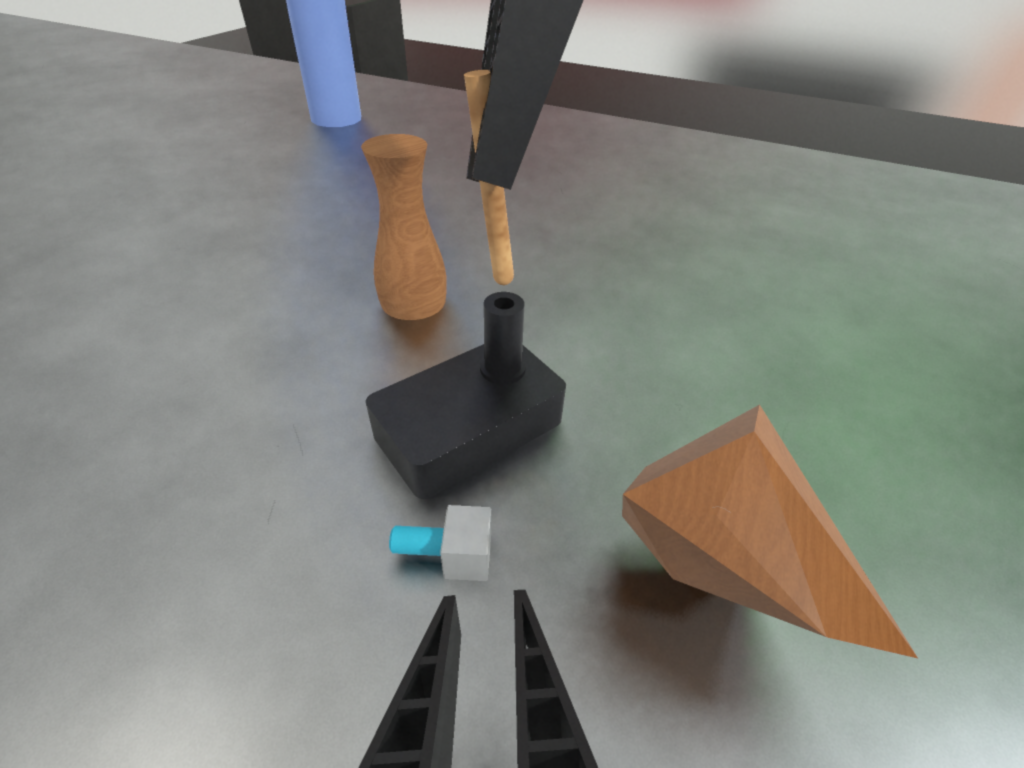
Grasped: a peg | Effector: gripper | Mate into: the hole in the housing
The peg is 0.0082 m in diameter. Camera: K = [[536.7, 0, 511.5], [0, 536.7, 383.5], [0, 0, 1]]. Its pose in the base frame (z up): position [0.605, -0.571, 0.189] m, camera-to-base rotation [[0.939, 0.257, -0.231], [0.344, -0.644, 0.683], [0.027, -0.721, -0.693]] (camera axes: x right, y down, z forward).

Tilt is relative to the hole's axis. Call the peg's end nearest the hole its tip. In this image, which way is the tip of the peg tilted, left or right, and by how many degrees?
Right, 7 degrees

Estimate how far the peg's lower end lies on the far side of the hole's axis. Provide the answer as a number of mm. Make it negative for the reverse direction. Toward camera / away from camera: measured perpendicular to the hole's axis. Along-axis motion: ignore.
0.0

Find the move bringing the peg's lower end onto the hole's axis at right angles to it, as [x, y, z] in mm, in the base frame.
[0.0, 0.0, 0.0]

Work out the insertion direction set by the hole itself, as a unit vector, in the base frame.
[0.00, 0.00, -1.00]

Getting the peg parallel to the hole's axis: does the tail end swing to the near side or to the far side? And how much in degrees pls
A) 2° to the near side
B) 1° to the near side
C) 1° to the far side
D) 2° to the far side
A

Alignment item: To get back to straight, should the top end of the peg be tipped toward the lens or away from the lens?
The top end should be tipped 2° toward the lens.

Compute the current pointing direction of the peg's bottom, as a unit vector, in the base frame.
[0.13, 0.01, -0.99]

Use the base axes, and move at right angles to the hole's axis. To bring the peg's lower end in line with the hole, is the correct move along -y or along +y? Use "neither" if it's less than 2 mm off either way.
neither
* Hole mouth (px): (504, 303)
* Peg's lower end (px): (504, 283)
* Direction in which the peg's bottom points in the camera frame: [0.10, 0.74, 0.66]
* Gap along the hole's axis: 9.6 mm
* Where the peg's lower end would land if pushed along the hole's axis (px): (504, 303)
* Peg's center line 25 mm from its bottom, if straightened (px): (505, 225)
